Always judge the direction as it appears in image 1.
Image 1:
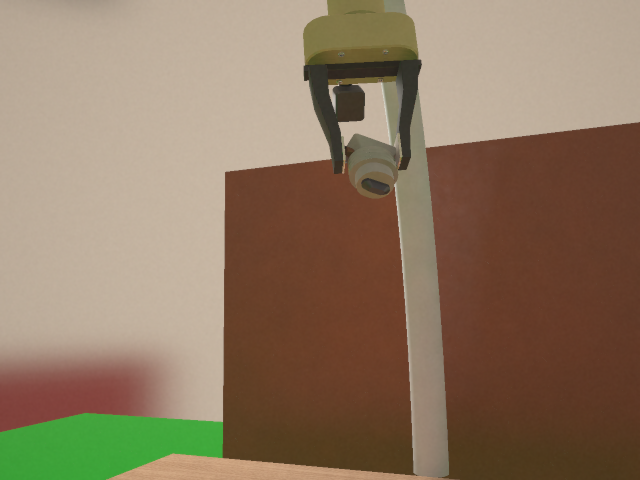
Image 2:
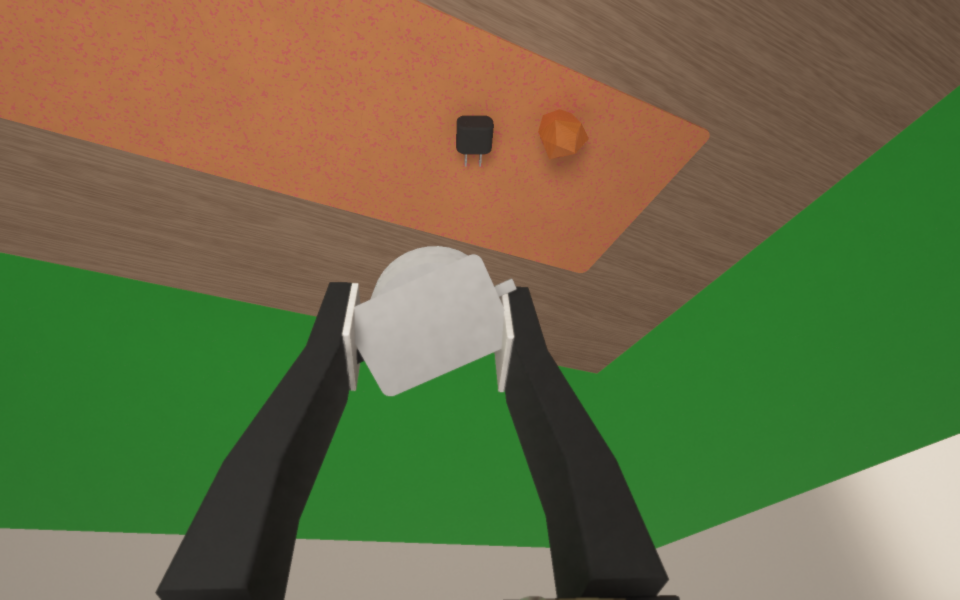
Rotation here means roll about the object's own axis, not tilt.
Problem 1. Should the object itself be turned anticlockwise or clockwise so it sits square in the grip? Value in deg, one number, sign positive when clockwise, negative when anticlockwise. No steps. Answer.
-26.6
